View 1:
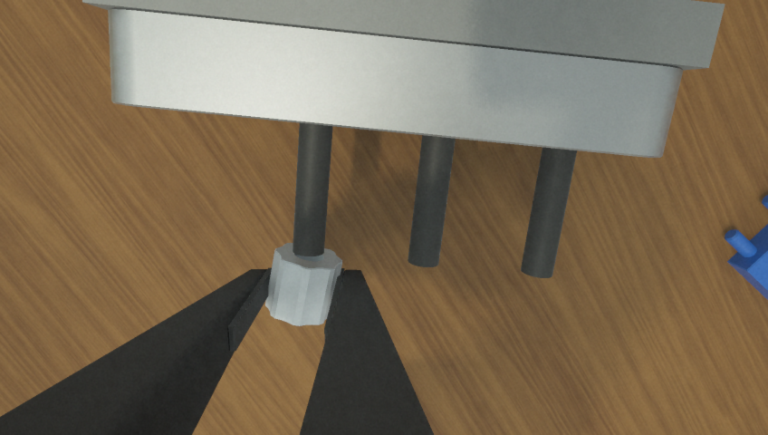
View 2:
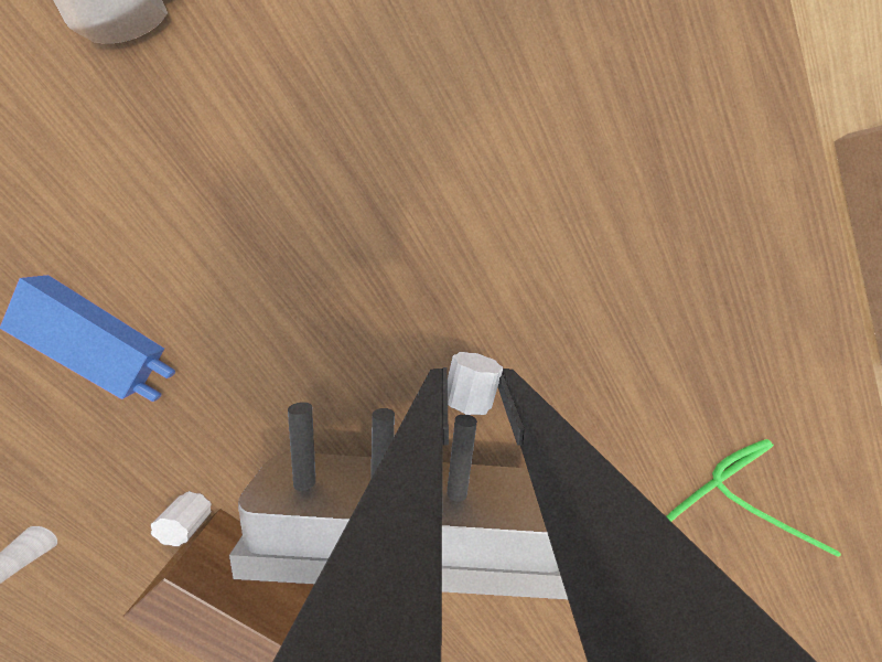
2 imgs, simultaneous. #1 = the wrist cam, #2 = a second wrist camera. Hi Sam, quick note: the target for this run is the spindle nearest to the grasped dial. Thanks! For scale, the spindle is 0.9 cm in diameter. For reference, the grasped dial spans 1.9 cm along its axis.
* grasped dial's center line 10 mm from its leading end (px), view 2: (472, 380)
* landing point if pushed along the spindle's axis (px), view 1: (310, 243)
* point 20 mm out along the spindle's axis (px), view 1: (304, 315)

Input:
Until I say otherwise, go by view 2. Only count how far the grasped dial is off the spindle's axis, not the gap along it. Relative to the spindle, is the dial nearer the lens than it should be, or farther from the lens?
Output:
Farther
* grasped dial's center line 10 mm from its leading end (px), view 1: (303, 284)
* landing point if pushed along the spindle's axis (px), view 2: (466, 409)
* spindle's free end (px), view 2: (466, 420)
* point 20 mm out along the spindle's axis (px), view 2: (471, 375)
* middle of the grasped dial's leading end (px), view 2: (467, 401)
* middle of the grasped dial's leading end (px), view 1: (309, 255)
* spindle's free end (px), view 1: (308, 251)
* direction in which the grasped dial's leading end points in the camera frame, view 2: [-0.21, 0.94, 0.27]

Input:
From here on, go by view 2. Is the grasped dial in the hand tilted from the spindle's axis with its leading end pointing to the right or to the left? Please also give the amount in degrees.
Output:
7° left

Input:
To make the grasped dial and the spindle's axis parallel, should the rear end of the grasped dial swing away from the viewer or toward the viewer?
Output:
toward

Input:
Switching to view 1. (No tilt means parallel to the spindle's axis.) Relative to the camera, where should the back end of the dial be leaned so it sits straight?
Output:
Toward the camera

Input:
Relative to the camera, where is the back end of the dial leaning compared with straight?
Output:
Away from the camera
